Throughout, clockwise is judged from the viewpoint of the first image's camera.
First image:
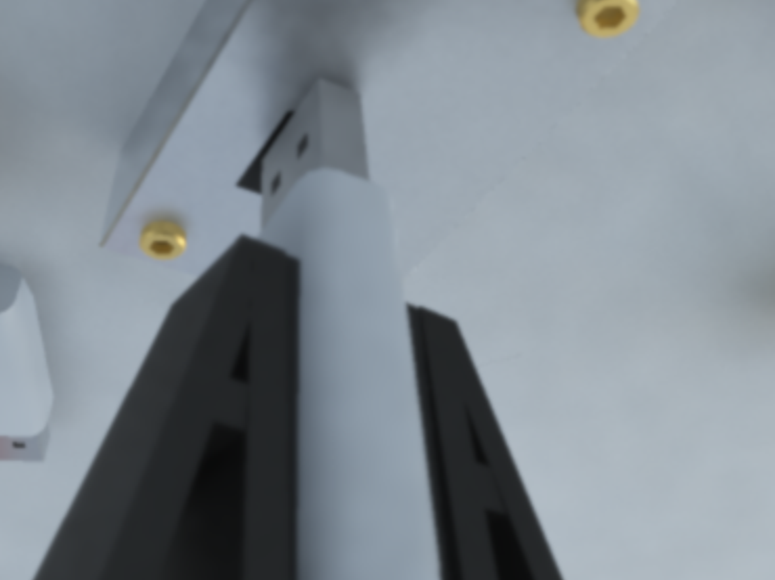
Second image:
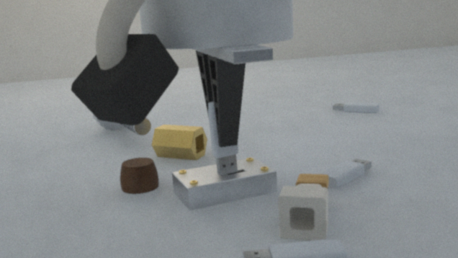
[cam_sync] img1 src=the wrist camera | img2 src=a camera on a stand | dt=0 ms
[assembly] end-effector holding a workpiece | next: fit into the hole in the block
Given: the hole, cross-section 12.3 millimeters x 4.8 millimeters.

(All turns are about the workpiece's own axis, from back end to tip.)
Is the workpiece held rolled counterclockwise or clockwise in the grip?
counterclockwise
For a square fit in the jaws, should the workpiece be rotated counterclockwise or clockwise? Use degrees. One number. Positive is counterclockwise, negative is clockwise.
-7
